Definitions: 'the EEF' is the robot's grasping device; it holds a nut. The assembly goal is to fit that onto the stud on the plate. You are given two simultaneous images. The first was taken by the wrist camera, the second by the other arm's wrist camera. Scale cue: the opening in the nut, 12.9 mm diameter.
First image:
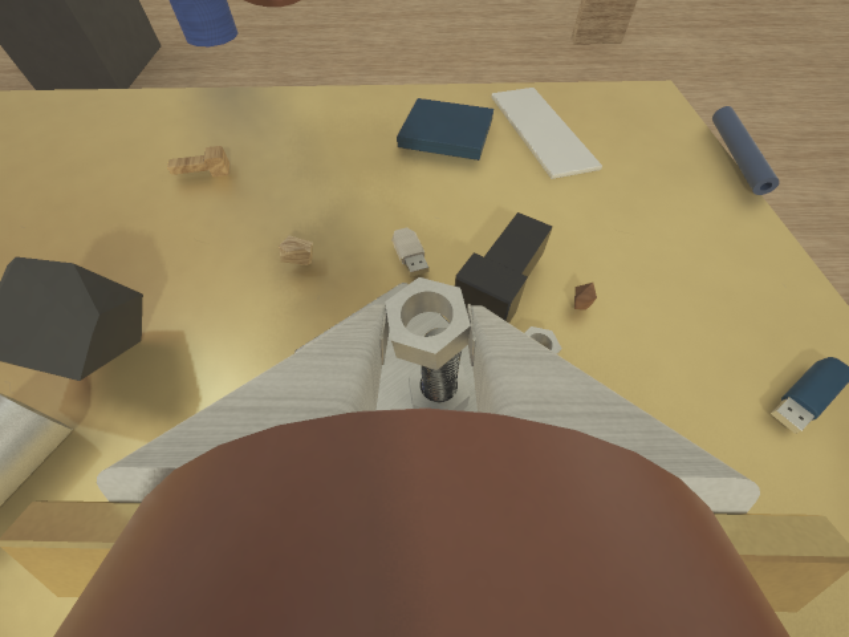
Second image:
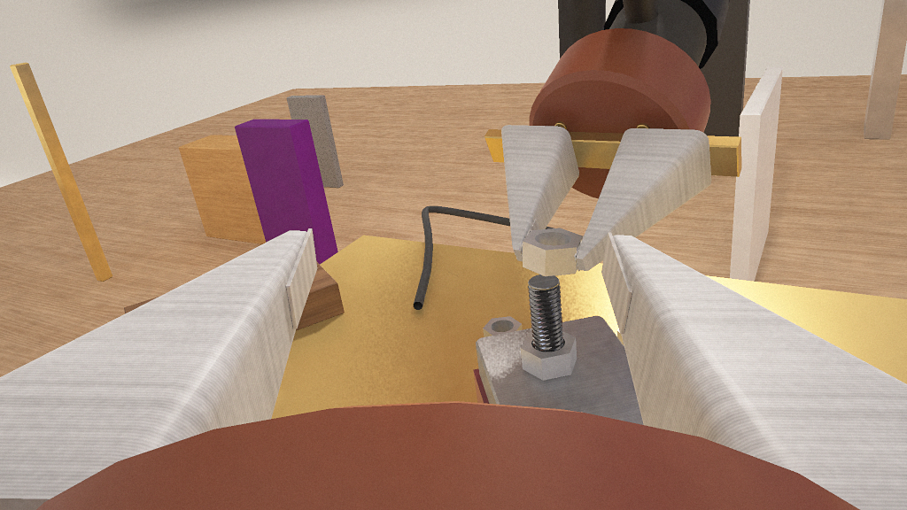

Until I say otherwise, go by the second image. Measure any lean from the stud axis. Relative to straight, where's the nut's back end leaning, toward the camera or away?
It's leaning away from the camera.
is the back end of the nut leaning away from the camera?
yes
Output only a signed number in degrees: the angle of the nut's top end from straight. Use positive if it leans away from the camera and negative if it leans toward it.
2
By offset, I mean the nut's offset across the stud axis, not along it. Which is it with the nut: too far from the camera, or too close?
Too close to the camera, 1 mm.
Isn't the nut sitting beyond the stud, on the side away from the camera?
No
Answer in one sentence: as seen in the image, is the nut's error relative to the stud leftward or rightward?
Its error is rightward.
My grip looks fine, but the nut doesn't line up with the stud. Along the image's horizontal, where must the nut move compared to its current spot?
To the left of it.
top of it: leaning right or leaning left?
right
